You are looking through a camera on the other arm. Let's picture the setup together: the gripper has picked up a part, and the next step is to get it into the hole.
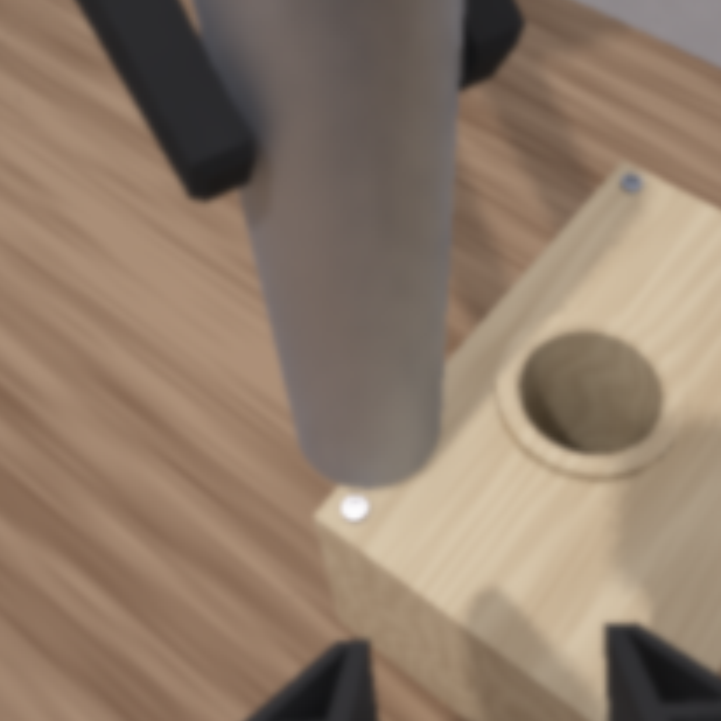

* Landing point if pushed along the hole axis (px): (368,425)
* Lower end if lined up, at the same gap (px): (592,385)
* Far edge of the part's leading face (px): (380,361)
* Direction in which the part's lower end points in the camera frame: [0.00, 0.51, 0.86]
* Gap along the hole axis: 1.1 mm

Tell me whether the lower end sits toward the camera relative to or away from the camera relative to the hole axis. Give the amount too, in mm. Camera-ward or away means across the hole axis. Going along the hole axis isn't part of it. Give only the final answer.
Toward, 14.5 mm
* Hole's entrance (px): (591,388)
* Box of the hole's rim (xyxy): [519, 328, 663, 452]
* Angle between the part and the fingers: 62°
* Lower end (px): (368,422)
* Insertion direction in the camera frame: [0.00, 0.51, 0.86]

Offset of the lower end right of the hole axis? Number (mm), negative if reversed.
-41.5

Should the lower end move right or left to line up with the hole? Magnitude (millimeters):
Right, 41.5 mm
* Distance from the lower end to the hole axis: 44.0 mm
